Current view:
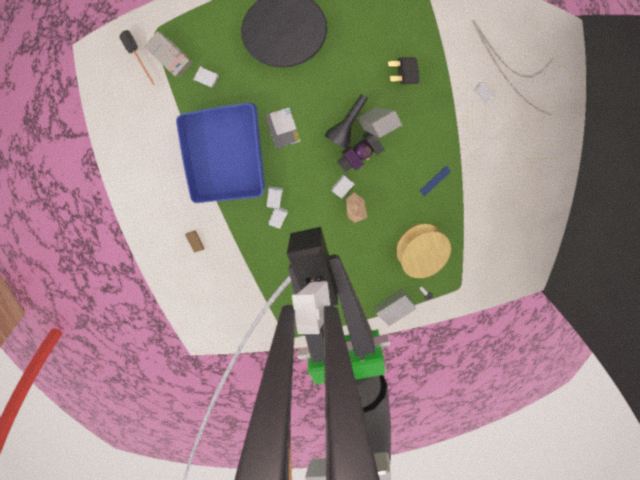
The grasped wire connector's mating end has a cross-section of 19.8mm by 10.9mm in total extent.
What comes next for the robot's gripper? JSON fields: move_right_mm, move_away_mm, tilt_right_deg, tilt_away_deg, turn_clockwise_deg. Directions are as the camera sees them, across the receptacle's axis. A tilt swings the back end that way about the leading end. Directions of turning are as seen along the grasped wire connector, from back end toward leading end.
{"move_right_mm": -1.7, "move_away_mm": 2.7, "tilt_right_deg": 15, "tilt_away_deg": 25, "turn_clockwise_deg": -3}
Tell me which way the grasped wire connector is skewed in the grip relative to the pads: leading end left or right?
Right
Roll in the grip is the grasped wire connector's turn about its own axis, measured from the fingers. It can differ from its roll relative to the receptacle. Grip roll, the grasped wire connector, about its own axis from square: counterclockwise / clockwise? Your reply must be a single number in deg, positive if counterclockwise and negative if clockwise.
9
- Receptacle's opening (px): [317, 288]
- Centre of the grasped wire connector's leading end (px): [320, 297]
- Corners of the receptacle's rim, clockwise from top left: [304, 278], [322, 274], [330, 298], [313, 301]
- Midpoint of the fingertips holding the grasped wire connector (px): [309, 308]
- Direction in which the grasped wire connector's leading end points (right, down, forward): [0.27, -0.11, 0.96]
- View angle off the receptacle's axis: 42°
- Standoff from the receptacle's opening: 11.1 mm
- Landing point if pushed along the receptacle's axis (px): [320, 285]
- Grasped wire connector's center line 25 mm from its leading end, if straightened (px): [320, 329]
